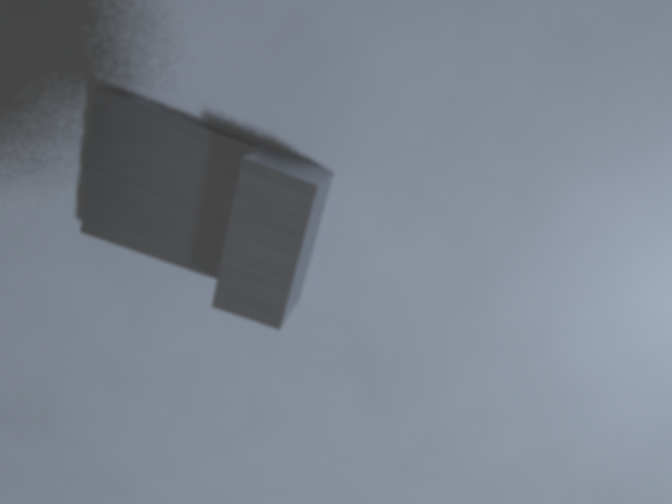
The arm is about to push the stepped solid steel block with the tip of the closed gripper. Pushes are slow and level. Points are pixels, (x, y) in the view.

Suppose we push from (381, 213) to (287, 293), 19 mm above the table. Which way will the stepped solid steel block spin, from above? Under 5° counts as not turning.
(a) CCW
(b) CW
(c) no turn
b
